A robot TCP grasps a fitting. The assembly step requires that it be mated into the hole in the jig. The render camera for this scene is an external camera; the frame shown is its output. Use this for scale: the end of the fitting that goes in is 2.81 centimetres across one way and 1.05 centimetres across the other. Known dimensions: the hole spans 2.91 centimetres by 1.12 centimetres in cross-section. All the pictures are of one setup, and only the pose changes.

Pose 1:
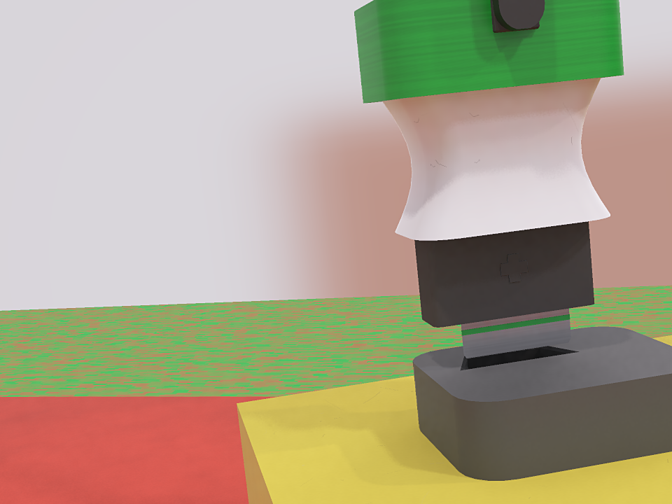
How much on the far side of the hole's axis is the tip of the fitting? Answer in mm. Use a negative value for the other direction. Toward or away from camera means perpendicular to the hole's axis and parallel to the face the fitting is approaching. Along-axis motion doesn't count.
0
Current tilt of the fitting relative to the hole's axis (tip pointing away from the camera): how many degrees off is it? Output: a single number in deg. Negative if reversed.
0.0
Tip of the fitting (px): (510, 346)
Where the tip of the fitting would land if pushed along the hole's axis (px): (511, 355)

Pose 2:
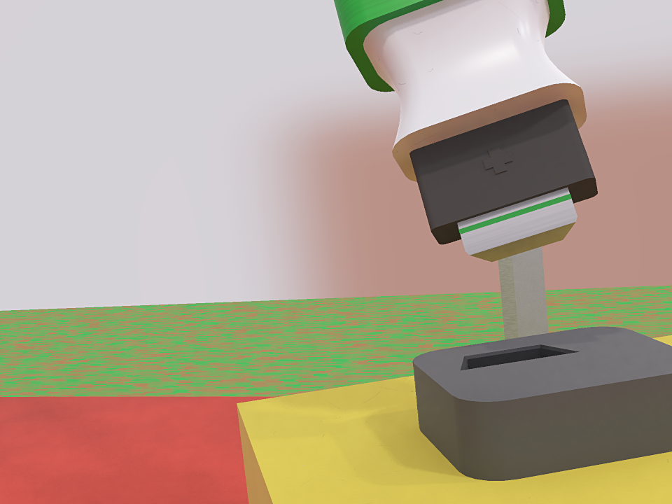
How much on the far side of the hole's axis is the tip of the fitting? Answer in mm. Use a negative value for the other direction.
0
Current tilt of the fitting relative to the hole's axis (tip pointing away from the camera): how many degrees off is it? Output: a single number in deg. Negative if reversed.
-28.2
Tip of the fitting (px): (524, 245)
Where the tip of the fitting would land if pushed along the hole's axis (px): (533, 354)
